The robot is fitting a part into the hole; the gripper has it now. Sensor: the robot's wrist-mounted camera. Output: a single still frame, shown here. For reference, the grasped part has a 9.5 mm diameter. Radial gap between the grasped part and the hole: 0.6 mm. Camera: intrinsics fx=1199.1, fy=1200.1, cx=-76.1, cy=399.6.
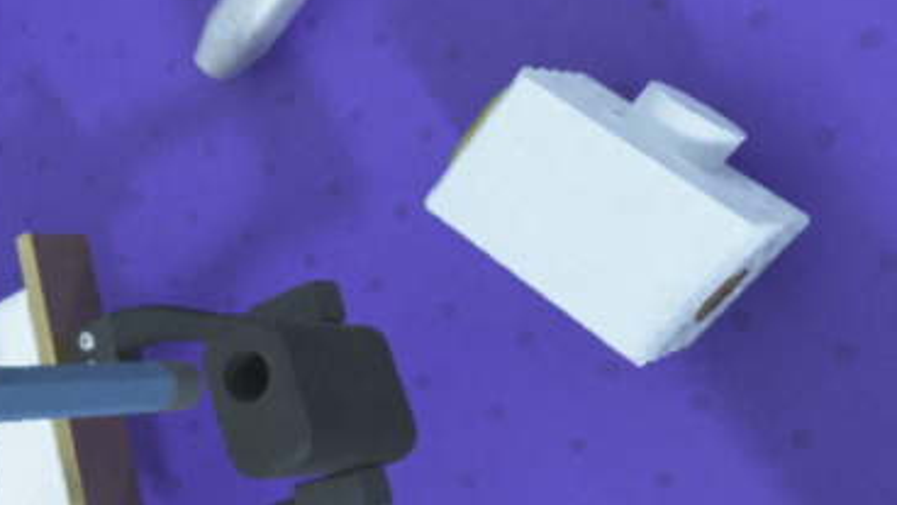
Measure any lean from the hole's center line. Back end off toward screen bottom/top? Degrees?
Toward screen bottom, 2°

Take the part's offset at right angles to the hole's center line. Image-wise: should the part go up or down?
Up
